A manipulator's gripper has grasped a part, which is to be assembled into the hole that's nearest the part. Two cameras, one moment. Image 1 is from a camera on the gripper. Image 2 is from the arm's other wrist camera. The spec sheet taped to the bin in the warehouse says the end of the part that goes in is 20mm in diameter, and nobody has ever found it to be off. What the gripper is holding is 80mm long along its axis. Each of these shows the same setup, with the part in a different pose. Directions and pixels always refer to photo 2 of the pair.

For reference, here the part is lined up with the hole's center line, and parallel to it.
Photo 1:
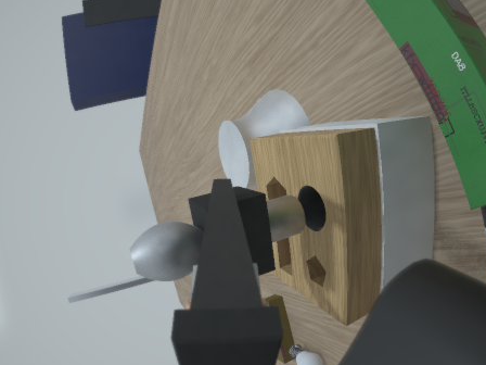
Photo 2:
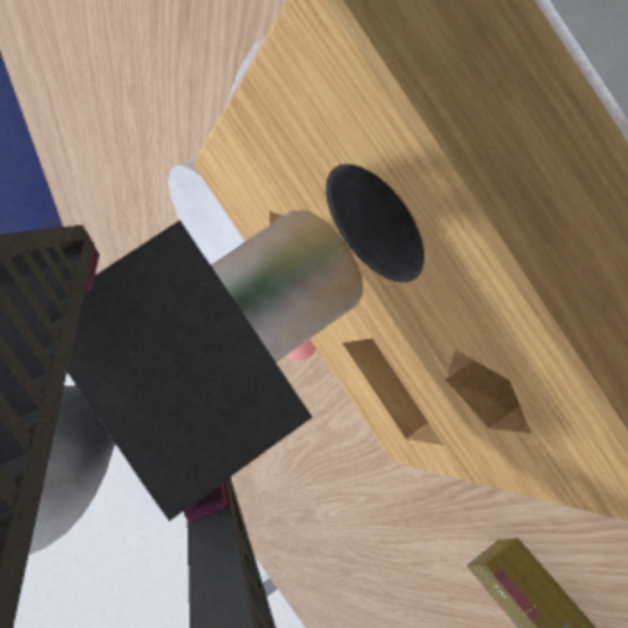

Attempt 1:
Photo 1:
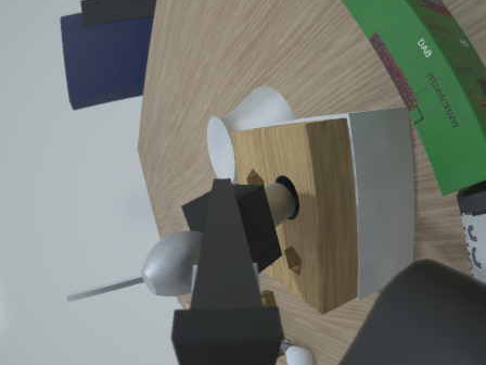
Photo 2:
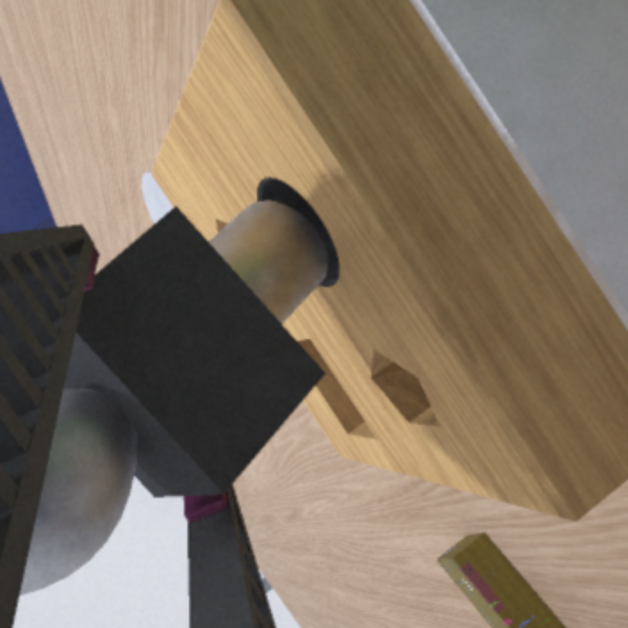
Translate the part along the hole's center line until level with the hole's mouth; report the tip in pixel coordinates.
(297, 235)

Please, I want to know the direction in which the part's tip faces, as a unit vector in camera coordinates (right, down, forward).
[0.66, -0.63, 0.41]

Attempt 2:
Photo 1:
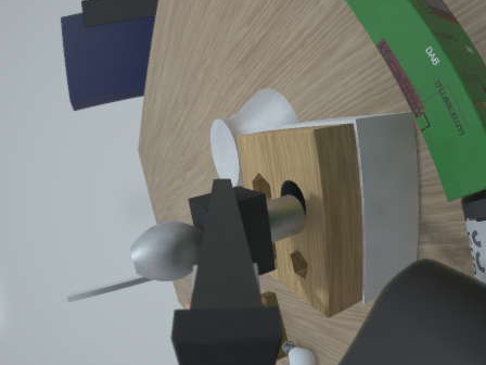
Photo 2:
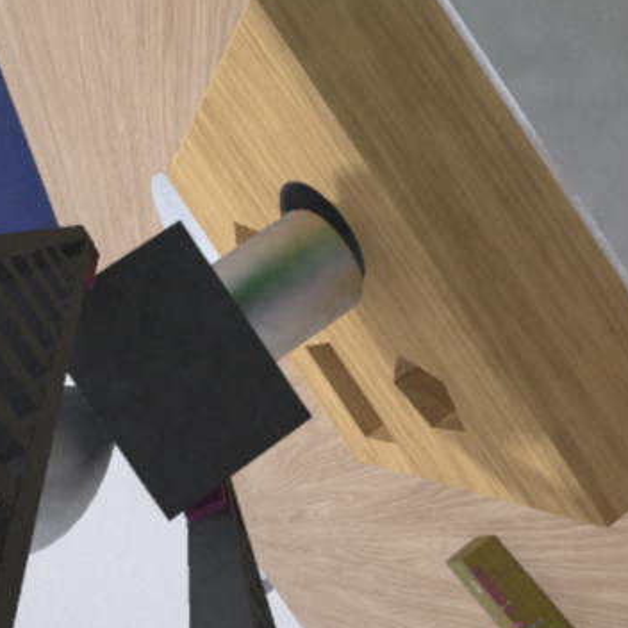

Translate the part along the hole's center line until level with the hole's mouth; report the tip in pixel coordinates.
(349, 240)

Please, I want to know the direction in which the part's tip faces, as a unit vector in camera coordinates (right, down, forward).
[0.82, -0.56, 0.14]

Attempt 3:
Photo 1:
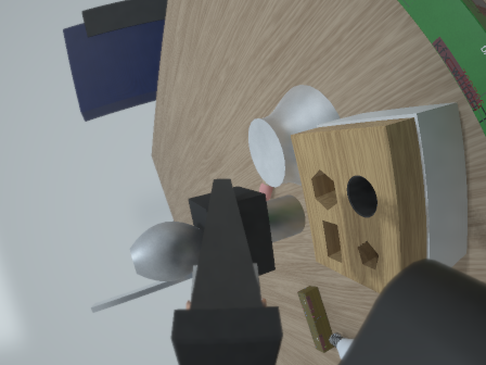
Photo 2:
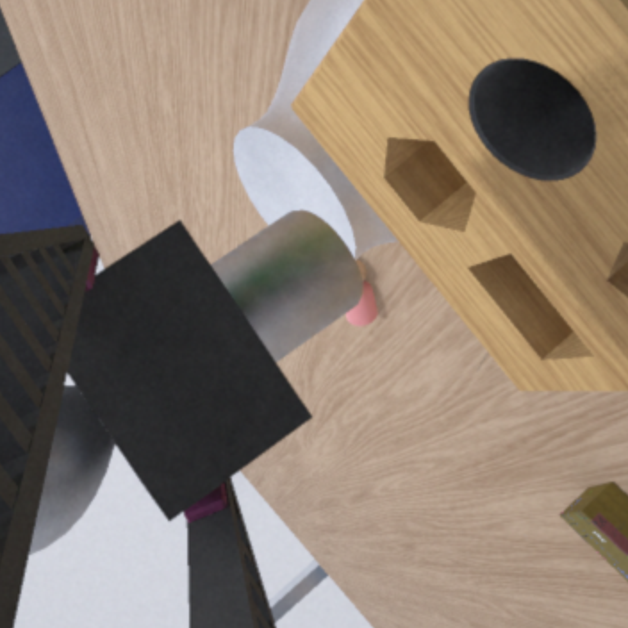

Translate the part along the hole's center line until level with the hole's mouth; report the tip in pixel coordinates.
(493, 119)

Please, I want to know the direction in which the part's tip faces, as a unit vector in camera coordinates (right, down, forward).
[0.82, -0.56, 0.14]

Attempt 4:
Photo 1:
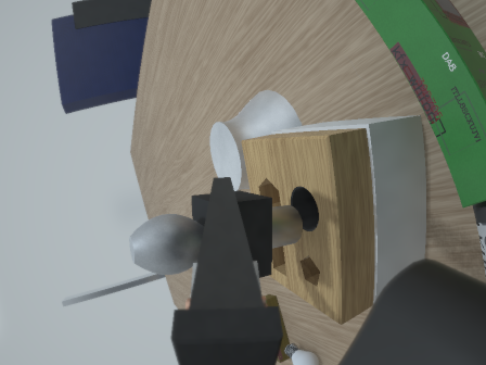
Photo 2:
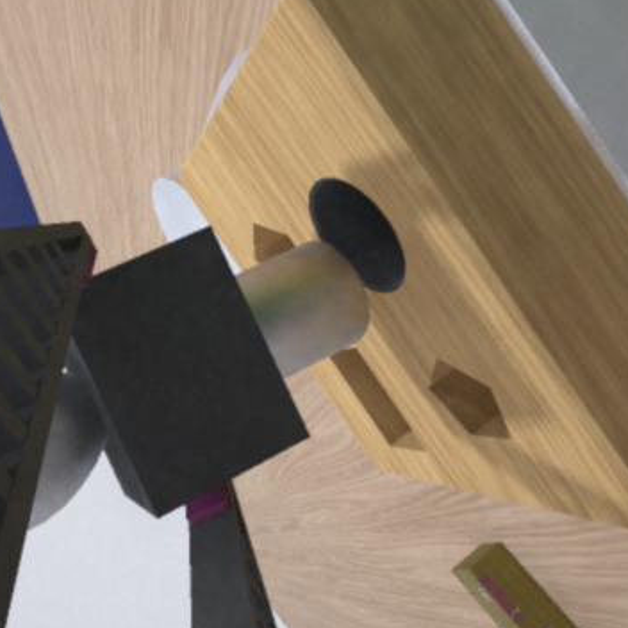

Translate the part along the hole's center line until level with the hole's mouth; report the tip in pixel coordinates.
(370, 264)

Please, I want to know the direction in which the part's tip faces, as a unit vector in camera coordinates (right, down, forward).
[0.88, -0.41, 0.23]
